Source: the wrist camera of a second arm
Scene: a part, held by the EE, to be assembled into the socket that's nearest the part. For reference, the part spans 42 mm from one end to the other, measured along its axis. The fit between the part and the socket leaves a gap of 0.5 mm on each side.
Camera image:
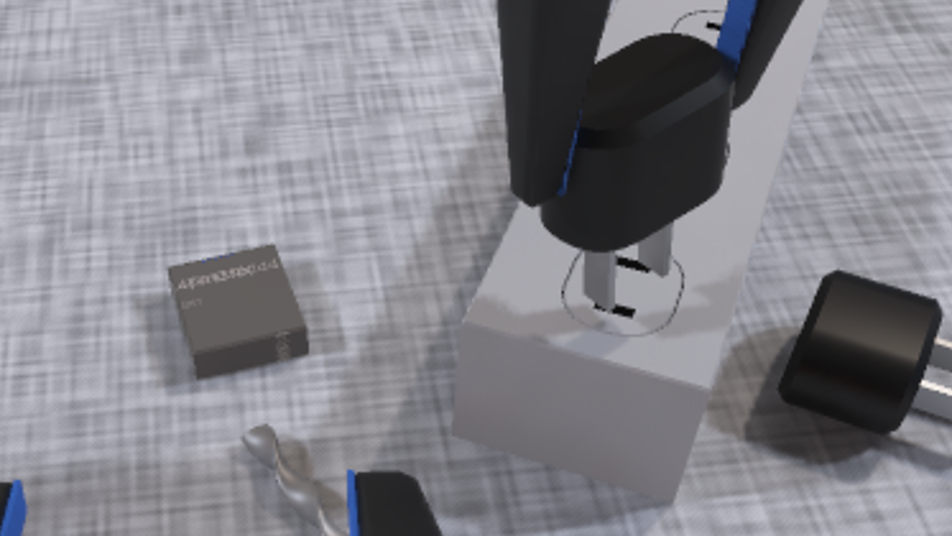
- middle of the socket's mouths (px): (623, 286)
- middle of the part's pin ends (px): (626, 285)
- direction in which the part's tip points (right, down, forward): [0.16, 0.64, 0.75]
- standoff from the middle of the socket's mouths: 8.9 mm
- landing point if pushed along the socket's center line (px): (617, 320)
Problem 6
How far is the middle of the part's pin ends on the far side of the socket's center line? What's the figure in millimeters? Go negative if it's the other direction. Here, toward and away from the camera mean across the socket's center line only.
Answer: -9.2
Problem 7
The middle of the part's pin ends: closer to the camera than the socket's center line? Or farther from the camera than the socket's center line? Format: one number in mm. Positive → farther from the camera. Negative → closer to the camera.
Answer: -9.2
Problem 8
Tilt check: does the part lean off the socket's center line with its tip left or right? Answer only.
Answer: right
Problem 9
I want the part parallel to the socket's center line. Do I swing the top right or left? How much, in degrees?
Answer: 7° right
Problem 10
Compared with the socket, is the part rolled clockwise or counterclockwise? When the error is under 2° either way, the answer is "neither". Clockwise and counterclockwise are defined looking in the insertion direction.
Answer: clockwise
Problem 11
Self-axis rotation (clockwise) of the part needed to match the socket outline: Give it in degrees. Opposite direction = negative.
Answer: -33
